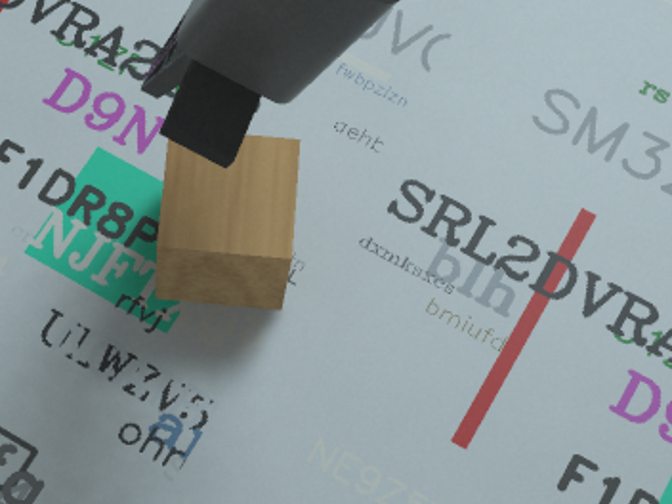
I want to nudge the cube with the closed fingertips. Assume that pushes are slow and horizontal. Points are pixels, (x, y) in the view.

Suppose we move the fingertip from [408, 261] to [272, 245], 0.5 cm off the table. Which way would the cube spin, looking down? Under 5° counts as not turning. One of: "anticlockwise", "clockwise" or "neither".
neither
